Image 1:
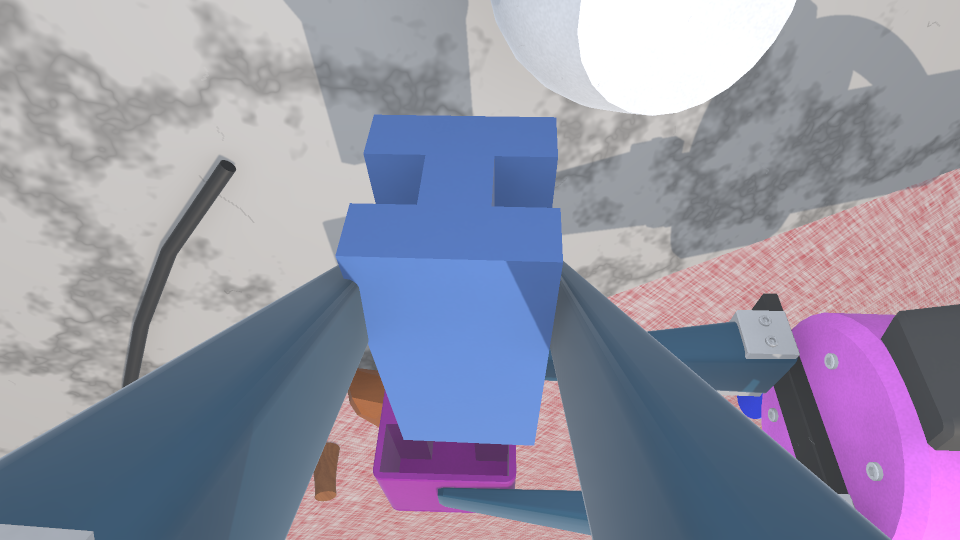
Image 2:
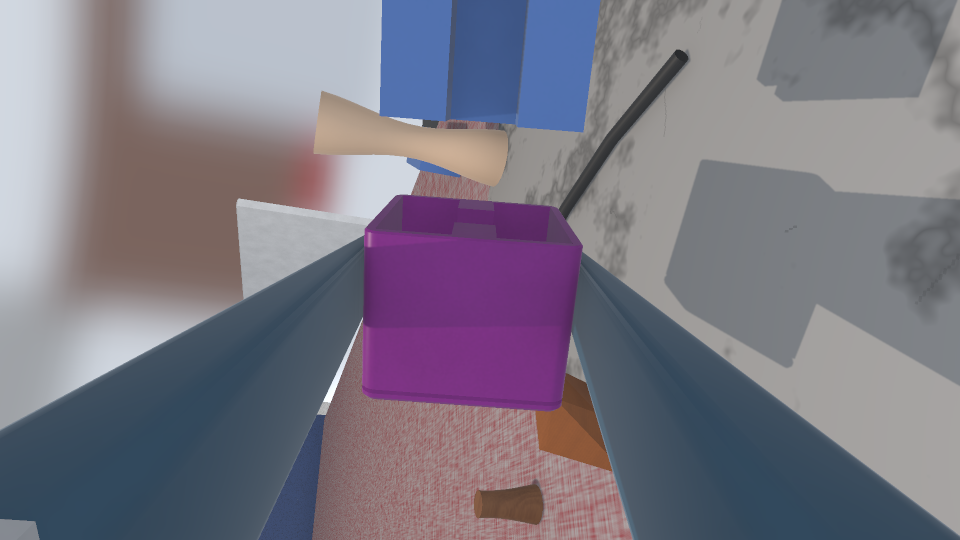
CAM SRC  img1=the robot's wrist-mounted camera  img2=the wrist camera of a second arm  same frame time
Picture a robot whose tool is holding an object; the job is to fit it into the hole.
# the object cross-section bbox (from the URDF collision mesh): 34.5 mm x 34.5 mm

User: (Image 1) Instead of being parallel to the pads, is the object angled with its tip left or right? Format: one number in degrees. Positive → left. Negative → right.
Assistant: -5

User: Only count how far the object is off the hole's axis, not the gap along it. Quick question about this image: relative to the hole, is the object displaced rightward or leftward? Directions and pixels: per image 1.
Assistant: It's displaced rightward.

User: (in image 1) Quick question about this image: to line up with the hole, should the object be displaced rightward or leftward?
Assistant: It should be displaced leftward.

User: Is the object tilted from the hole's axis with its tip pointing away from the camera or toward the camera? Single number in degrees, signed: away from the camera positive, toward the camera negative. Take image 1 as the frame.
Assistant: 0

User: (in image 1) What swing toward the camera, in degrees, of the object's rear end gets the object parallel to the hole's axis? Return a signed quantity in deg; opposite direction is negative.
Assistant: 0

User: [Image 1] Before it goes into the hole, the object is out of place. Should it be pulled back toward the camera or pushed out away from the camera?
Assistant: Pushed out

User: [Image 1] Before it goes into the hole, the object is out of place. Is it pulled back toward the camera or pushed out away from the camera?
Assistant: Pulled back

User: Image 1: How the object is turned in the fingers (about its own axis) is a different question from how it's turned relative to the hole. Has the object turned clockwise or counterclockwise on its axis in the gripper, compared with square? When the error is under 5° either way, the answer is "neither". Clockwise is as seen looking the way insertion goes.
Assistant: neither

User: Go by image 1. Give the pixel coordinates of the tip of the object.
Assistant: [472, 382]

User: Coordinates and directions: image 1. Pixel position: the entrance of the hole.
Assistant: [448, 412]

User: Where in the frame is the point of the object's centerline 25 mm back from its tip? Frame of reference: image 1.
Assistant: [469, 337]

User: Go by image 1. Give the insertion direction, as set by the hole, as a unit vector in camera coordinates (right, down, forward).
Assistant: [0.02, 0.61, 0.80]

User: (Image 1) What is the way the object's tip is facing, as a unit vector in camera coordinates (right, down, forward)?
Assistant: [0.02, 0.61, 0.80]

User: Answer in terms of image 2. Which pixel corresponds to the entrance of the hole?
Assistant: [475, 216]

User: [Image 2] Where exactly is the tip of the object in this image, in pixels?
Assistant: [483, 120]

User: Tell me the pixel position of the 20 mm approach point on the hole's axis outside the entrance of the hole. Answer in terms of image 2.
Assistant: [482, 124]

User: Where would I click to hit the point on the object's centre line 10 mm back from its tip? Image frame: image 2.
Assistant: [487, 67]

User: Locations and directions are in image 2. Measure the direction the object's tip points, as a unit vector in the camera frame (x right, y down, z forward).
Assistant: [-0.08, 0.95, 0.30]

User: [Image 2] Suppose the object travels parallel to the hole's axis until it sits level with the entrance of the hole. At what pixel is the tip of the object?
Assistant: [475, 224]

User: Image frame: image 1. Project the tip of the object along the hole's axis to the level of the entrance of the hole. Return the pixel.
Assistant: [474, 412]
